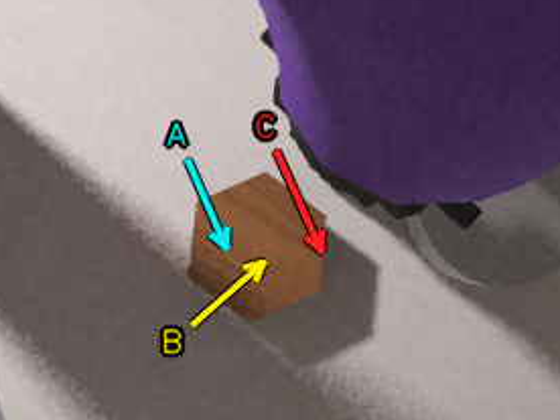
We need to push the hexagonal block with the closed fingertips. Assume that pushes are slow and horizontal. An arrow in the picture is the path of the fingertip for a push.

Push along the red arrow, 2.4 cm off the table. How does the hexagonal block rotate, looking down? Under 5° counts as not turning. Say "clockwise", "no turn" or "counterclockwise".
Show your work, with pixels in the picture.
The push goes from (276, 152) to (320, 250).
In the picture, it goes mostly down.
The center of mass is at (256, 247).
The push's line passes right of the center of mass.
Pushing down, right of the center of mass, turns it clockwise.
Answer: clockwise
